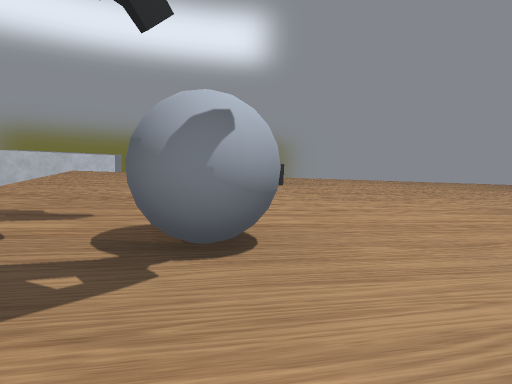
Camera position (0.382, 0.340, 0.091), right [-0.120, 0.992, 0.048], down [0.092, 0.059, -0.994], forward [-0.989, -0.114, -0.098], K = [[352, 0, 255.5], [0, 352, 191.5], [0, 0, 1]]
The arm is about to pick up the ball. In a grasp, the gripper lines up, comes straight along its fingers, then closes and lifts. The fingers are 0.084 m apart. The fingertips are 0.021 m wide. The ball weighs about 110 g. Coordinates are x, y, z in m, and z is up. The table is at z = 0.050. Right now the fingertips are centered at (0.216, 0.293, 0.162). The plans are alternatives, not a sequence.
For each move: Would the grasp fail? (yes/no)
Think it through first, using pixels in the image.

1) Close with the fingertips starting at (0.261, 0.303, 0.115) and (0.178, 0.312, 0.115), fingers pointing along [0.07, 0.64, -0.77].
Open fingertips: (195, 84) and (253, 115)
Their height above the table: 0.065 m
Way in: clear.
The fingers overlap it by 0.015 m from their tips.
They meet a corner or a slope.
That's too steep for friction to hold.
Answer: yes

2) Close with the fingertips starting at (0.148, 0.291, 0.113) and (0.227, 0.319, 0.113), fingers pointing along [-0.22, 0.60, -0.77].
Open fingertips: (226, 123) and (254, 108)
Their height above the table: 0.063 m
Way in: a finger hits the ball at (216, 95).
Answer: yes
